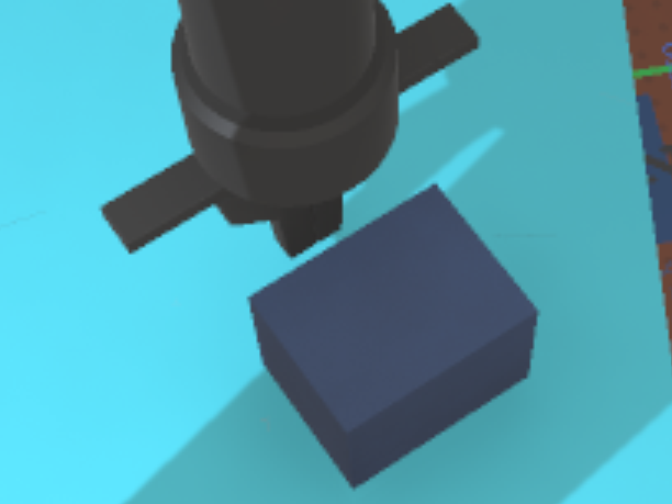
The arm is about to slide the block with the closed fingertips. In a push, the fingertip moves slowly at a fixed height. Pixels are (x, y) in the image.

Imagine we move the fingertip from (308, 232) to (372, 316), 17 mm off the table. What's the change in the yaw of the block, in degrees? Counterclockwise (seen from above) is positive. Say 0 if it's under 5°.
0
